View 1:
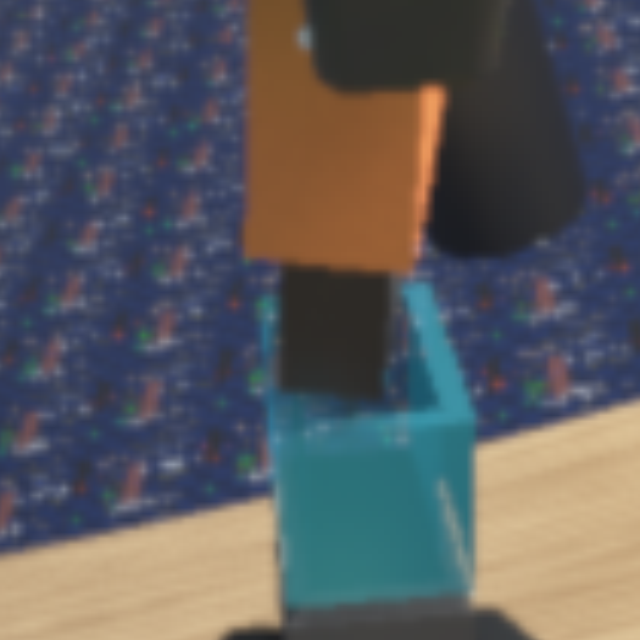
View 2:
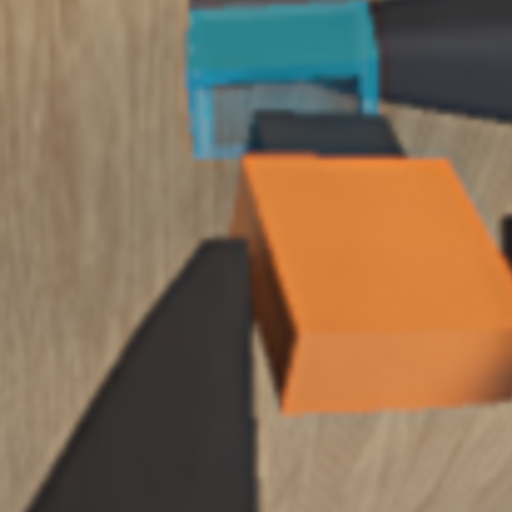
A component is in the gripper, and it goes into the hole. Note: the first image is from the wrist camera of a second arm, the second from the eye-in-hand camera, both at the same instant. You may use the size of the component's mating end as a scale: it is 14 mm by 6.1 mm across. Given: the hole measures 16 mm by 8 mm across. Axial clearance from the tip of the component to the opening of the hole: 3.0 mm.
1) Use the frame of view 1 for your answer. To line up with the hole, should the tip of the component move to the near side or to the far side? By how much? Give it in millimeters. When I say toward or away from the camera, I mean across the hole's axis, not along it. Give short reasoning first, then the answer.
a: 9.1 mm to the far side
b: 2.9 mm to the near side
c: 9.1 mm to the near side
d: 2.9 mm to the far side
View 1: tip at [345, 331], hole at [359, 353]
View 2: tip at [313, 135], hole at [284, 111]
Let g be the gap along the axis, d the offset away from view 1's camera, and s the offset to the right in view 1
s ≈ -0.8 mm
In view 1 it looks 1.3 mm out along the axis: 0.89 g + 0.45 d = 1.3
In view 2 it looks 2.8 mm across the axis (right is positive): -1.0 d + 0.1 s = 2.8
Solving: g = 2.9 mm, d = -2.9 mm
Answer: d

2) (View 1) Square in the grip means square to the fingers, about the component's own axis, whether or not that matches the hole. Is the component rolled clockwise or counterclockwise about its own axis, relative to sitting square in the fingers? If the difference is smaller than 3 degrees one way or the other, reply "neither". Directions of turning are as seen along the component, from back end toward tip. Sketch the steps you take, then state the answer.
Across its tip, its midline runs from [298, 326] to [393, 336]
Square in the fingers, that would run from [297, 332] to [392, 330]
So it's rolled about 12° clockwise
Answer: Clockwise

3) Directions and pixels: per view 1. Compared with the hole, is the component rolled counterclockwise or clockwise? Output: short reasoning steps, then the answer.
Across its tip, its midline runs from [298, 326] to [393, 336]
Matched to the hole, that would run from [297, 332] to [392, 330]
So it's rolled about 13° clockwise
Answer: Clockwise

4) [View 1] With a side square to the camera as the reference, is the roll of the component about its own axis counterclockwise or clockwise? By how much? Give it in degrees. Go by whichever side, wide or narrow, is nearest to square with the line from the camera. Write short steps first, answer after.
Across its tip, its midline runs from [298, 326] to [393, 336]
Square to the camera, that would run from [297, 329] to [393, 333]
So it's rolled about 6° clockwise
Answer: Clockwise, 6 degrees

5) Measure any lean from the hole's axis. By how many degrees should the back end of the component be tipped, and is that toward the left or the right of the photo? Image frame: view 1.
4°, toward the left.

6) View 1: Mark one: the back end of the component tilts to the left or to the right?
right

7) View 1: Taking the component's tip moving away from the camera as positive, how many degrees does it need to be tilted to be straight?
-9°
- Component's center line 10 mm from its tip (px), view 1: [351, 187]
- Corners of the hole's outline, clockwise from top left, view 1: [287, 304], [406, 295], [442, 409], [304, 420]
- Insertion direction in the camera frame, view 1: [0.04, 0.97, 0.25]
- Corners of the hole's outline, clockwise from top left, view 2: [204, 84], [361, 75], [362, 137], [210, 146]
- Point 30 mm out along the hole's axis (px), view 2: [299, 313]
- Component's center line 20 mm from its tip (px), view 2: [362, 252]
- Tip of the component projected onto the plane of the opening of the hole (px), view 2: [311, 118]
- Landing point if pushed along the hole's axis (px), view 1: [346, 375]

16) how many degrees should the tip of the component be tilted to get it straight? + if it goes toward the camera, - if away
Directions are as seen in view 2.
+3°
